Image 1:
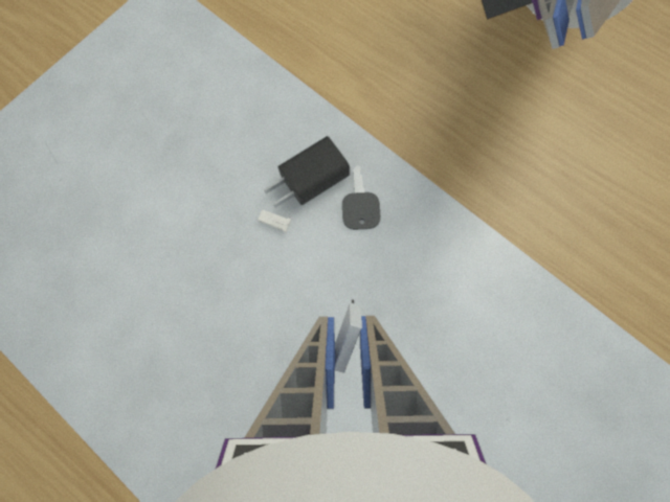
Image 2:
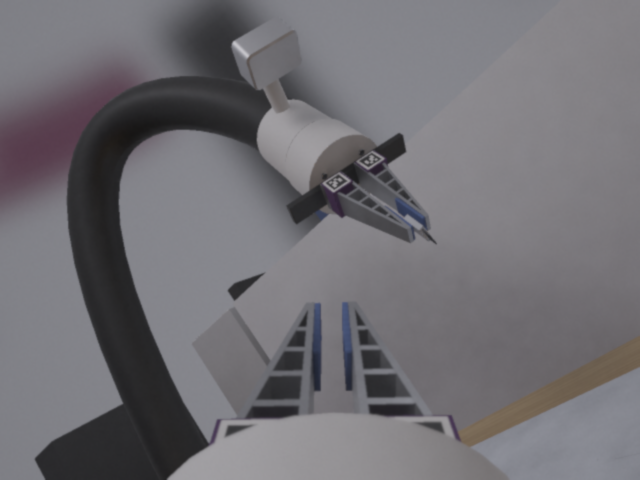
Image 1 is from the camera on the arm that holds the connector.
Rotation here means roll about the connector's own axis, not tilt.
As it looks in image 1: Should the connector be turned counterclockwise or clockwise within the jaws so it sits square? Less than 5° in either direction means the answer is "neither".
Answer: Counterclockwise

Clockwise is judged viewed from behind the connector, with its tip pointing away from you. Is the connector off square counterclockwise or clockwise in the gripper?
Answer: Clockwise

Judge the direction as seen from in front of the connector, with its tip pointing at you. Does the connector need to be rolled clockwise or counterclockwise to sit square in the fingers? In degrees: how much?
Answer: Clockwise, 19.5°

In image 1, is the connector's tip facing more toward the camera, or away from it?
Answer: Away

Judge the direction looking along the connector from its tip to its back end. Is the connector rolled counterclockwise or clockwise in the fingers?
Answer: Counterclockwise
